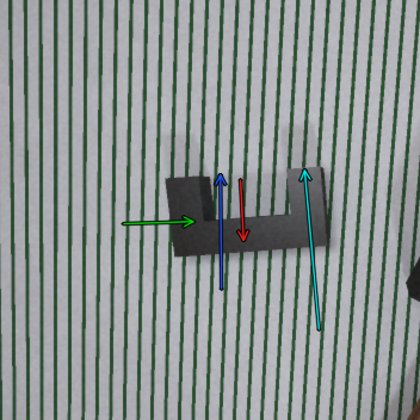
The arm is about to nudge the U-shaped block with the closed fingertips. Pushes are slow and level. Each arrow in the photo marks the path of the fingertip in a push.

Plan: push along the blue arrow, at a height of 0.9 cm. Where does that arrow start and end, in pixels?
From (221, 288) to (220, 175)

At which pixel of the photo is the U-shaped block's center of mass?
(251, 219)

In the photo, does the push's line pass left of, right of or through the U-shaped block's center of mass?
Left of it

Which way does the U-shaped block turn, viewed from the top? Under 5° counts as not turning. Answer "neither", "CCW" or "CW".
CW
